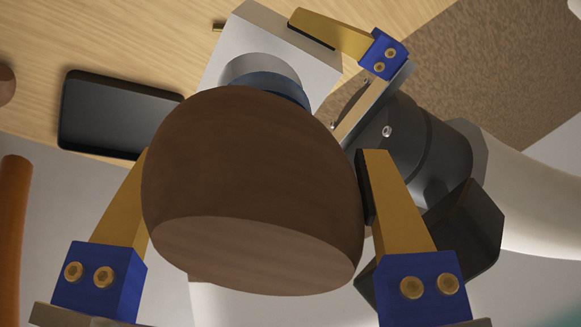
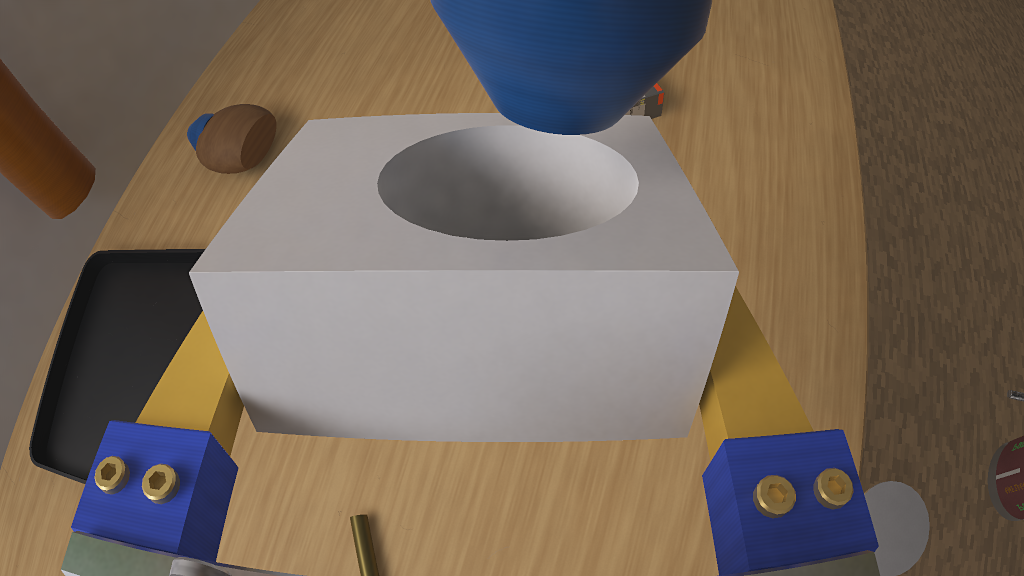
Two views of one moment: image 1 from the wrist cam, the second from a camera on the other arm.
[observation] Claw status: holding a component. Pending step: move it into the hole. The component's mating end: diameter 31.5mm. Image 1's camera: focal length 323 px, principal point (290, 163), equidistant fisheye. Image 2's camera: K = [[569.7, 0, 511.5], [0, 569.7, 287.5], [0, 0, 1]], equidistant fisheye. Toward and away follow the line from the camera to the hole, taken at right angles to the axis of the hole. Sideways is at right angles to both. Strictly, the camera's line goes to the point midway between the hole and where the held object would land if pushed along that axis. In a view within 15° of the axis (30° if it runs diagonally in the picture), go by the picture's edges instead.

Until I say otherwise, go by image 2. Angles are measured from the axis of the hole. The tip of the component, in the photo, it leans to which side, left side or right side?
left

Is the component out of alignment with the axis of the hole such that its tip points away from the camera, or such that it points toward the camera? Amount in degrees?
8.5° away

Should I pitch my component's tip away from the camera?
No.

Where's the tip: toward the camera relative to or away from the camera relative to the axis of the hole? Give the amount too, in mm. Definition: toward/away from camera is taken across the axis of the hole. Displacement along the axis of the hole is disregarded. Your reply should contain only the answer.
1 mm toward

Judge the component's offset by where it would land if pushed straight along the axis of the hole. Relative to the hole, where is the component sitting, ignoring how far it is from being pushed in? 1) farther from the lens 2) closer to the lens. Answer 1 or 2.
2
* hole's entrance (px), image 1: (259, 93)
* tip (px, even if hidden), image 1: (263, 94)
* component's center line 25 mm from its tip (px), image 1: (262, 135)
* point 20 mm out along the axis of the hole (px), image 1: (248, 120)
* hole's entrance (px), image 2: (507, 171)
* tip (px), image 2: (557, 102)
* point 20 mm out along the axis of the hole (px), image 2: (507, 25)
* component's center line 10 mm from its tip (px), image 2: (566, 29)
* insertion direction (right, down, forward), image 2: [0.00, 0.80, 0.60]
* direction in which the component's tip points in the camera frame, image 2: [-0.06, 0.70, 0.71]
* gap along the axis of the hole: 10 mm
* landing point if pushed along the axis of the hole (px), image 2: (555, 174)
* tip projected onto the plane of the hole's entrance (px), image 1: (268, 82)
